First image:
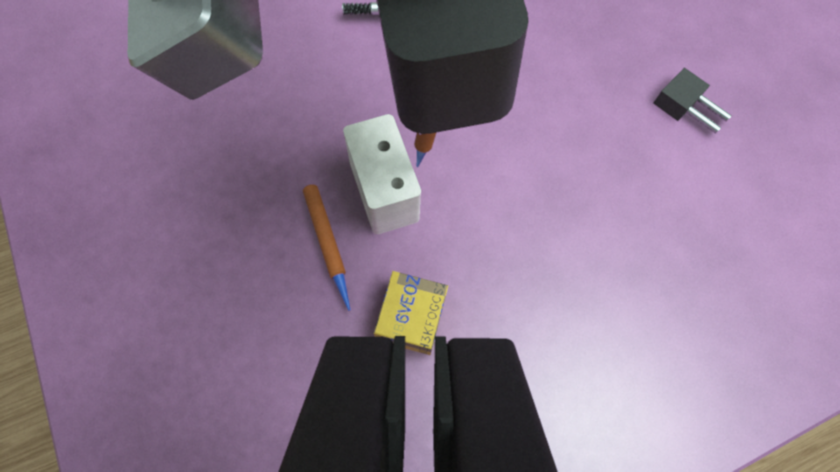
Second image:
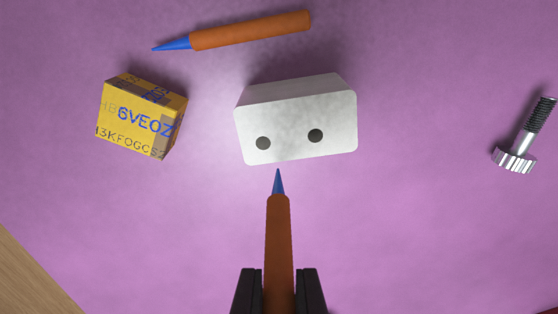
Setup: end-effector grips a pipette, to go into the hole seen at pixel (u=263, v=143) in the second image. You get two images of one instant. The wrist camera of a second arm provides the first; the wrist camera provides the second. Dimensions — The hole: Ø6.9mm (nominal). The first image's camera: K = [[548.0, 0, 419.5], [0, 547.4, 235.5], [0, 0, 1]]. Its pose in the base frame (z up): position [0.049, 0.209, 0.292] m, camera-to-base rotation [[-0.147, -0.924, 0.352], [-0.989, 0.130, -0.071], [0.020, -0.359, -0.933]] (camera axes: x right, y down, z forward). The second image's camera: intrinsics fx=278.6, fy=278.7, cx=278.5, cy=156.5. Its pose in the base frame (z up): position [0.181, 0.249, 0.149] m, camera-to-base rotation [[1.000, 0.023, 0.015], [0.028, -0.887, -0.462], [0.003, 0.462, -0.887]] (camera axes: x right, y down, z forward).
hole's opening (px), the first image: (397, 183)
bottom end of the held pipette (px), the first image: (417, 166)
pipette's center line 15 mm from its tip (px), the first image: (421, 151)
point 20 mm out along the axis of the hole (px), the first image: (396, 164)
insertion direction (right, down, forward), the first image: [-0.02, 0.36, 0.93]
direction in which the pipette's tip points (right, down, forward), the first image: [-0.14, 0.38, 0.92]
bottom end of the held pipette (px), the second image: (277, 169)
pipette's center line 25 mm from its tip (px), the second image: (278, 209)
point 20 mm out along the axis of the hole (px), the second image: (260, 165)
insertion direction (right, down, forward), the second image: [0.00, -0.46, 0.89]
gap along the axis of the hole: 3 mm
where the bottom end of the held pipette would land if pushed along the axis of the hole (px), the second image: (277, 166)
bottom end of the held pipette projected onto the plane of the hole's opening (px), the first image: (417, 168)
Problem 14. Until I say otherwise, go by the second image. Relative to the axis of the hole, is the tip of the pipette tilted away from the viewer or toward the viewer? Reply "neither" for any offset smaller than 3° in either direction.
toward
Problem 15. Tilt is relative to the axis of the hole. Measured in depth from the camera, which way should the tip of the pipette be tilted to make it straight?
Away from the camera
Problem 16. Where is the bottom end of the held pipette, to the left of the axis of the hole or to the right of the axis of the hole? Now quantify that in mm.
7 mm right
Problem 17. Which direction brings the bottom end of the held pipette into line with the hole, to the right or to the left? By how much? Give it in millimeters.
7 mm left
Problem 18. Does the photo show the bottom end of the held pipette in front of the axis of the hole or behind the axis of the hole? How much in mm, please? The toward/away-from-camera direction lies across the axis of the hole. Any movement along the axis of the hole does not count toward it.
11 mm behind
